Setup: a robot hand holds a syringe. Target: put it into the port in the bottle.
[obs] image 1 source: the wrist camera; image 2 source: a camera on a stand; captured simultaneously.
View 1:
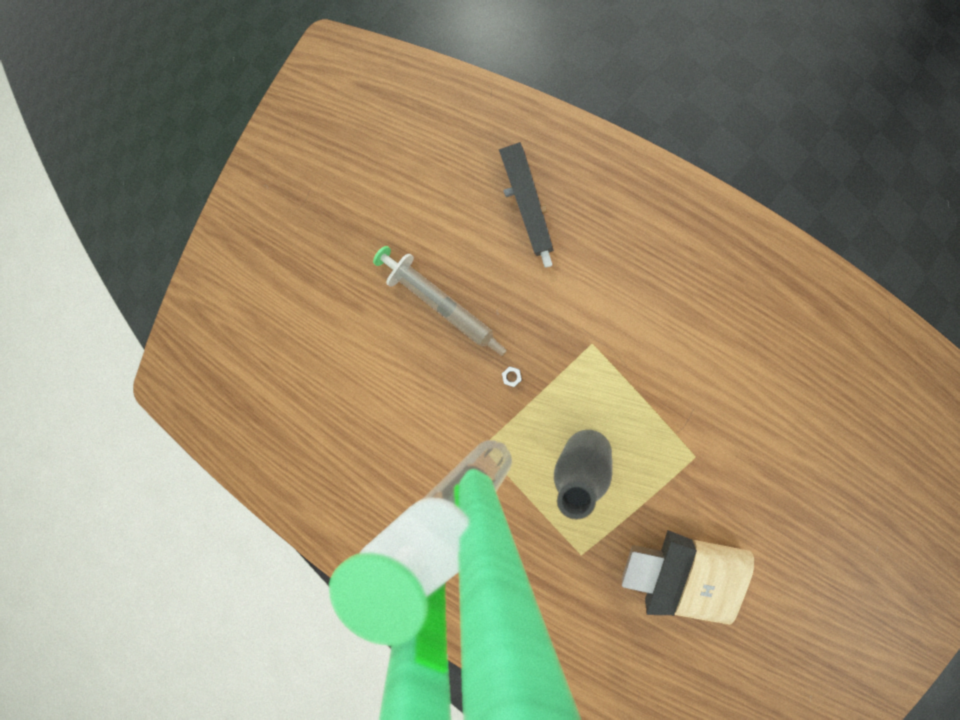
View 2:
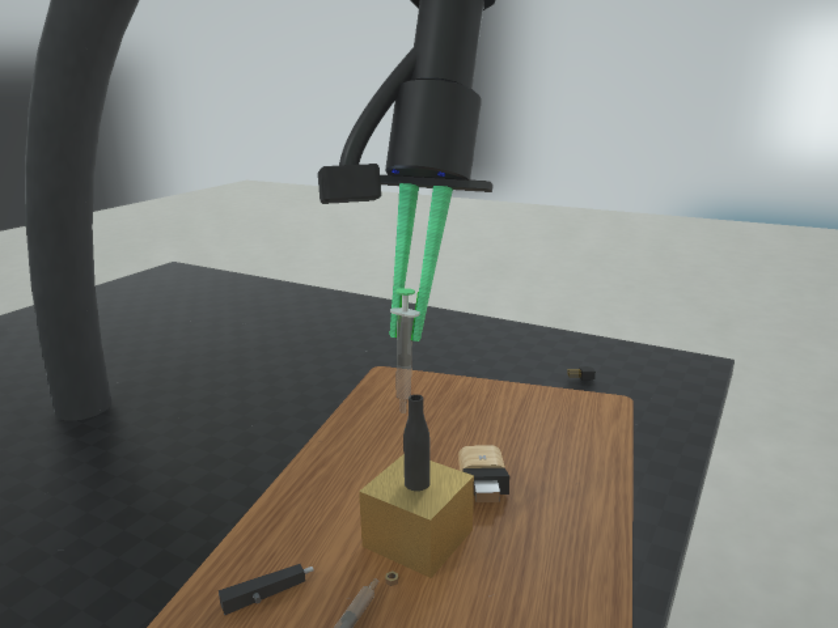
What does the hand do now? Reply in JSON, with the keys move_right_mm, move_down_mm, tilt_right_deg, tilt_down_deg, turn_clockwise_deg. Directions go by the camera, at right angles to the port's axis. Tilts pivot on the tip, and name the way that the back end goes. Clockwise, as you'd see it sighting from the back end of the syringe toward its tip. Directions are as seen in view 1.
{"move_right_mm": 22.9, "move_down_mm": 15.1, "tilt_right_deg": -2, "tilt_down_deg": -3, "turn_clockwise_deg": 0}
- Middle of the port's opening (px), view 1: x=576, y=500
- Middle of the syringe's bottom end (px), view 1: x=500, y=449
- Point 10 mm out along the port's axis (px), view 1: x=574, y=510
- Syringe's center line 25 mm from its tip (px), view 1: x=483, y=471
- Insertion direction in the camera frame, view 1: [0.24, 0.00, 0.97]
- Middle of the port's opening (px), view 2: x=415, y=397
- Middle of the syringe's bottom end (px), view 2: x=403, y=412
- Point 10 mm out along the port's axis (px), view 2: x=415, y=386
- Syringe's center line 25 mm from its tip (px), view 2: x=403, y=381
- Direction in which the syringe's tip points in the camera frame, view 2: [-0.02, 0.95, 0.32]
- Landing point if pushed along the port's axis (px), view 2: x=403, y=414
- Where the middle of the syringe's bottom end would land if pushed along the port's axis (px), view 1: x=501, y=448
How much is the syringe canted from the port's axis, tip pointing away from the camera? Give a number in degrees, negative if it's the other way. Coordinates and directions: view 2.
-3
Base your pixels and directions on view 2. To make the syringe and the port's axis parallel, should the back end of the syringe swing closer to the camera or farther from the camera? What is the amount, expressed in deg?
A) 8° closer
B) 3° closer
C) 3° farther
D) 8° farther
B
